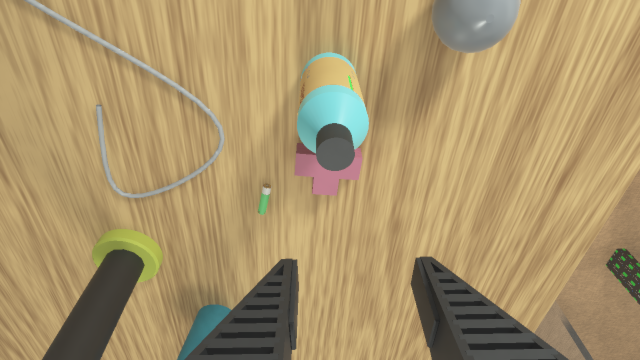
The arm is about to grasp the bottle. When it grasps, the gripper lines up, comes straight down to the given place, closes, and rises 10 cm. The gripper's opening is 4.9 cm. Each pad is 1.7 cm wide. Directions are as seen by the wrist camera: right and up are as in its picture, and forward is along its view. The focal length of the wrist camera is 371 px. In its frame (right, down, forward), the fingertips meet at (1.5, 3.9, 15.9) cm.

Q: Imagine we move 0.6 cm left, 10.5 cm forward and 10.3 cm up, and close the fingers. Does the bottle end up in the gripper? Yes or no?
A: No
